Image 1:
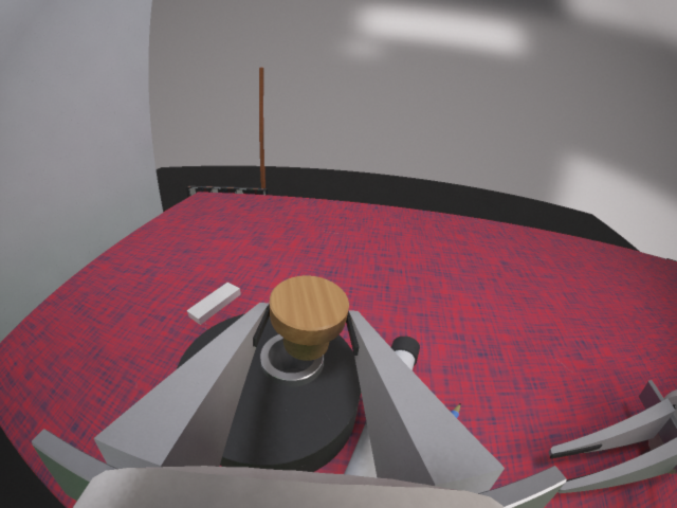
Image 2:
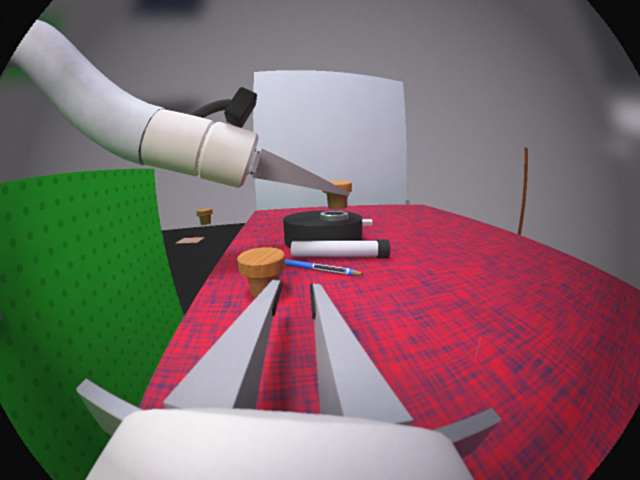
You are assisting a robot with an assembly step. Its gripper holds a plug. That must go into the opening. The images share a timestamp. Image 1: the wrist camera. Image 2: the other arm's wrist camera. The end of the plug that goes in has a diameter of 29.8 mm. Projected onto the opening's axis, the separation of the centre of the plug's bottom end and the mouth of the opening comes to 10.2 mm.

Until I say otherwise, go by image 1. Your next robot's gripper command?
Tilt the plug's tail end 4.2° left and 3.8° to the far side, pivoting on its bottom. Shift the plug 0.0093 m left. Then slide it straight in.
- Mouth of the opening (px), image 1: (291, 354)
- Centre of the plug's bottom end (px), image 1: (306, 342)
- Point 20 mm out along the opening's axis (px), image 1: (289, 332)
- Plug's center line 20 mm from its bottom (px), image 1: (307, 320)
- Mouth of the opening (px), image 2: (334, 213)
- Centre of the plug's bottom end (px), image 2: (337, 207)
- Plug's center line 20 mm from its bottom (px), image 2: (337, 193)
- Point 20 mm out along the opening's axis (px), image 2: (333, 199)
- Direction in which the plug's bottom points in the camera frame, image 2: [0.05, 0.92, 0.38]
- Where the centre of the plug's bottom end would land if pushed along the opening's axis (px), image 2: (337, 214)
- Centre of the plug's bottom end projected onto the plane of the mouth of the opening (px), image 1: (306, 352)
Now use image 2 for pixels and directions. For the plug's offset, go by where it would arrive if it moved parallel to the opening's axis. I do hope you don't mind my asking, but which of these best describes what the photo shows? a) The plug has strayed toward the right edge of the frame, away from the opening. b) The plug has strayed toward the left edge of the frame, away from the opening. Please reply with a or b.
a
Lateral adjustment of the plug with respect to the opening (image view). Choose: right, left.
Left
